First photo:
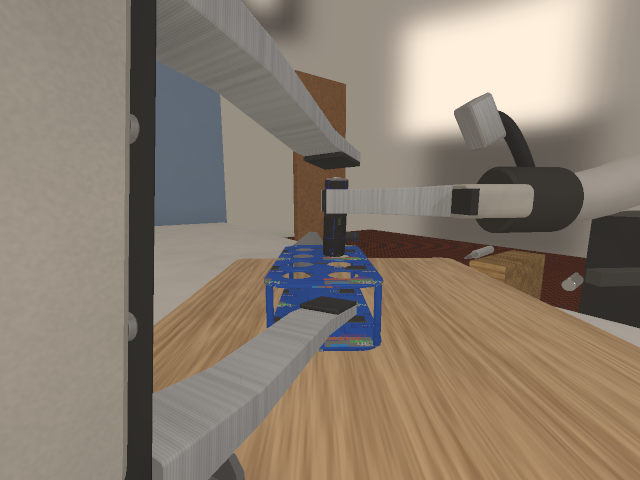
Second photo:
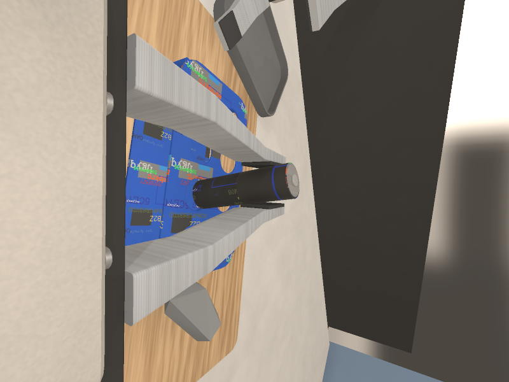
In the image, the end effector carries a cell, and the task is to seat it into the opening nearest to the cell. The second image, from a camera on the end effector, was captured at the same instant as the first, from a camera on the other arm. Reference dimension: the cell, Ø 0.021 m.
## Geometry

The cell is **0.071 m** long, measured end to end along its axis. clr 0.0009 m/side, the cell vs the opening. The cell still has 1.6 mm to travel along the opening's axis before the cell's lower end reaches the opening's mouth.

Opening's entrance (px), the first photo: (337, 255)
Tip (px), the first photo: (333, 253)
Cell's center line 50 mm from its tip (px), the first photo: (335, 201)
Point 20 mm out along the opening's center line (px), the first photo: (337, 234)
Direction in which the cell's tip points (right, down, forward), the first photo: [-0.02, 0.95, 0.30]
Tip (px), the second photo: (202, 194)
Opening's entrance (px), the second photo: (197, 194)
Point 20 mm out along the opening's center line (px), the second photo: (219, 195)
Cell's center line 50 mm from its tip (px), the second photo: (262, 185)
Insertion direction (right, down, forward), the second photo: [-0.87, -0.03, 0.49]
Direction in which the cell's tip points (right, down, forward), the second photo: [-0.86, 0.12, 0.50]
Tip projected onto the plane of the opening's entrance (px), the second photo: (201, 194)
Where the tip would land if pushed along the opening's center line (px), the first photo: (333, 255)

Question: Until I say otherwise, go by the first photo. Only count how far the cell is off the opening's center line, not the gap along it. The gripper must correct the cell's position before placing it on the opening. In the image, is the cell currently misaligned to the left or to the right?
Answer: To the left

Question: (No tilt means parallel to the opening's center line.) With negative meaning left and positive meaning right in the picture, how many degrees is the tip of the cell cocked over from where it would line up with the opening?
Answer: -2°

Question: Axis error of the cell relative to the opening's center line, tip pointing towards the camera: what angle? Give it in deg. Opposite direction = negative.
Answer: -9

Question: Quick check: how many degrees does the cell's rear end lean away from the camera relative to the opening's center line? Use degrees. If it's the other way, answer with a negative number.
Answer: -9
